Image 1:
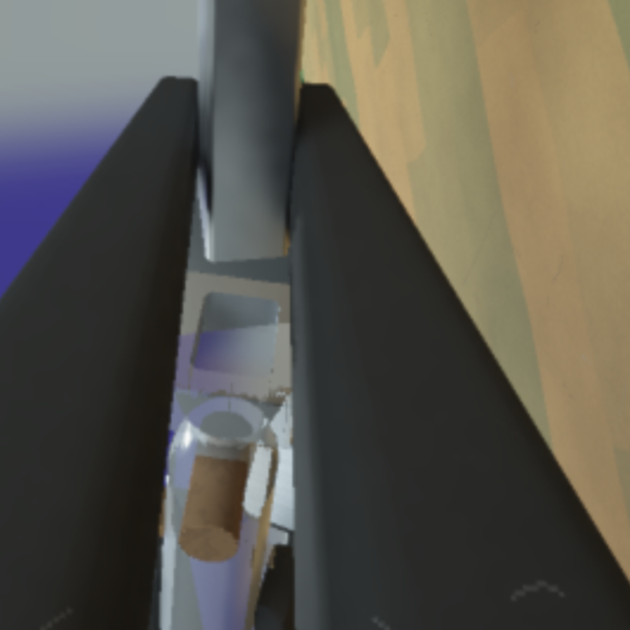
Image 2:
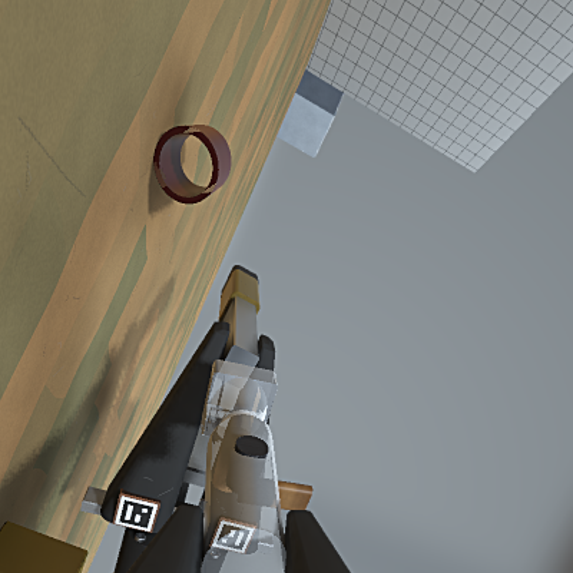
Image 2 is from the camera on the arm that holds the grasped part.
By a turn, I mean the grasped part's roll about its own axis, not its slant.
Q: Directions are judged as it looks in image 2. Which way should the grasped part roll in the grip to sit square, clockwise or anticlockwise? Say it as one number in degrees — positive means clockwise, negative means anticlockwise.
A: -12
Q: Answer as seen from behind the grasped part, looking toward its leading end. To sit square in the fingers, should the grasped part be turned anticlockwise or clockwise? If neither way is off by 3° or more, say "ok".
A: anticlockwise
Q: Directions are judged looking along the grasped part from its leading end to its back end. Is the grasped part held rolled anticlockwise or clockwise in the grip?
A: anticlockwise
